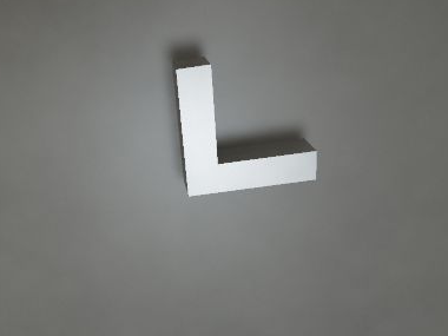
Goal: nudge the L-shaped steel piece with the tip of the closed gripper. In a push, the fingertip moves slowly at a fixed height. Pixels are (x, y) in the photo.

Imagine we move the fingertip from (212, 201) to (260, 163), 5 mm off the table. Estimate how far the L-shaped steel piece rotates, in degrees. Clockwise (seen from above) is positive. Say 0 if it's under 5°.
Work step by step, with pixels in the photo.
In the photo, it goes mostly right.
The center of mass is at (224, 144).
The push's line passes below the center of mass.
Pushing right, below the center of mass, turns it counterclockwise.
Answer: -16
